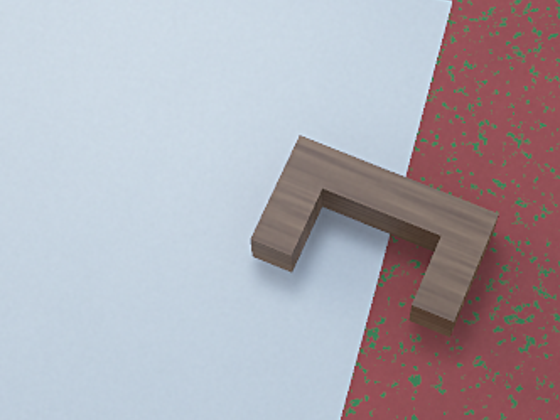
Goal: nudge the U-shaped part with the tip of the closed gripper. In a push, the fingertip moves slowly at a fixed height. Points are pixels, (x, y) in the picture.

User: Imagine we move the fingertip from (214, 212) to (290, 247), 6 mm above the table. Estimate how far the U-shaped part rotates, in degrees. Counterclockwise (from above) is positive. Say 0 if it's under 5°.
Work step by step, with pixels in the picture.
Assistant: In the picture, it goes mostly right.
The center of mass is at (379, 223).
The push's line passes below the center of mass.
Pushing right, below the center of mass, turns it counterclockwise.
Answer: 14
